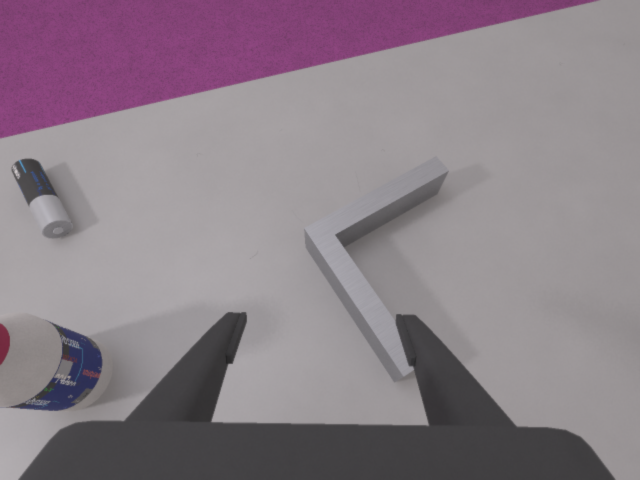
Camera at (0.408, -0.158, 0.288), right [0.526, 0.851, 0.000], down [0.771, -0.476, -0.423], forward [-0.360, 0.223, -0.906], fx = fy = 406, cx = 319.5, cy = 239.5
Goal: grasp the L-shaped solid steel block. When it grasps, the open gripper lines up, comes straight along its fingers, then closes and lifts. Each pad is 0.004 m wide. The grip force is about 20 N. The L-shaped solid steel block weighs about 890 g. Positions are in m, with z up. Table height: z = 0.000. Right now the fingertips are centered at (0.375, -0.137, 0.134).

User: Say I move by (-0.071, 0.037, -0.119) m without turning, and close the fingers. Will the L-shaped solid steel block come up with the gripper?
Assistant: No

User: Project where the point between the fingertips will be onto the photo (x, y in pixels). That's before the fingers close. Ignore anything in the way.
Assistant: (312, 250)

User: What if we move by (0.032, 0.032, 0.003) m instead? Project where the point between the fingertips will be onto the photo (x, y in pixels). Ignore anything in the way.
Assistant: (441, 344)

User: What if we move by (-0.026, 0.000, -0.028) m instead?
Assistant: (292, 286)
